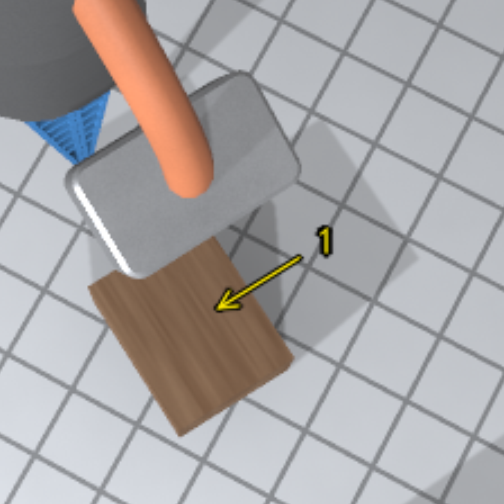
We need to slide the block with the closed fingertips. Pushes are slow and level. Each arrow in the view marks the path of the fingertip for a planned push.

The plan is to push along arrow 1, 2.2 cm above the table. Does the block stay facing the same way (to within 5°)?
Yes.
